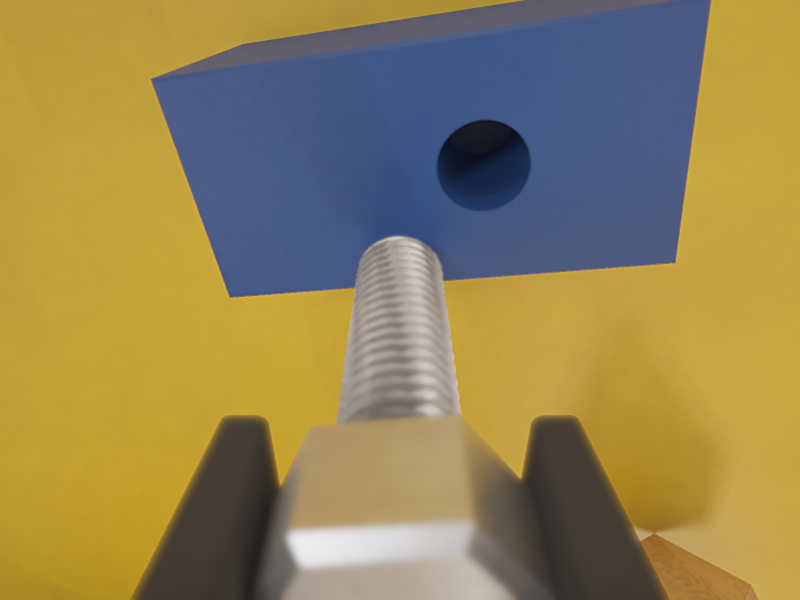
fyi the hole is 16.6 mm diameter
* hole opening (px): (483, 167)
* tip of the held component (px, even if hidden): (399, 272)
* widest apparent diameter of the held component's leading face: 77 px
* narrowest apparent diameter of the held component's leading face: 67 px
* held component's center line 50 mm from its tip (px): (399, 498)
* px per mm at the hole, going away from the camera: 5.6
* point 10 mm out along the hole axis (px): (485, 187)
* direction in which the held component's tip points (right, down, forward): [0.00, -0.54, 0.84]
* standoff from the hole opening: 6.3 mm
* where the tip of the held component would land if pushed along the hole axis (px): (402, 256)

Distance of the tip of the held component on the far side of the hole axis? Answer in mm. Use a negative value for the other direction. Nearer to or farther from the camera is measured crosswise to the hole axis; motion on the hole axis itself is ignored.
+18.9

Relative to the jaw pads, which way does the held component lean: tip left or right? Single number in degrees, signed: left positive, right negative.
0

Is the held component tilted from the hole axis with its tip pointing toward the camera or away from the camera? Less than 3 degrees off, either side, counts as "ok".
ok
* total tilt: 5 degrees
